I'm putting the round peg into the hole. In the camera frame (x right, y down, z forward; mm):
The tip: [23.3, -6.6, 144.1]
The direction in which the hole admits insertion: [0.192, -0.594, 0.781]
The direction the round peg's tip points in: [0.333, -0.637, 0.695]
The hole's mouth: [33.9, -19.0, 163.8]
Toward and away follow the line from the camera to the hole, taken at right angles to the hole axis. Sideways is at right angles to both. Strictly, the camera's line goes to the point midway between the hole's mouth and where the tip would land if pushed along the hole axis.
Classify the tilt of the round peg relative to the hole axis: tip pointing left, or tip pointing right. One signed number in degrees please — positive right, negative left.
9
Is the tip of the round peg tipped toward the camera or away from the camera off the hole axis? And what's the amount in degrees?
toward, 5°
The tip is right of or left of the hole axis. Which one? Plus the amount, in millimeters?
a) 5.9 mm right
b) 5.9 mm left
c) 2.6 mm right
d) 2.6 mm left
b
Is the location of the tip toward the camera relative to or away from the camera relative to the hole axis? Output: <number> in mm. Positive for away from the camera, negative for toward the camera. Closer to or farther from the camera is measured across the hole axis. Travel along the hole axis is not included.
-2.3
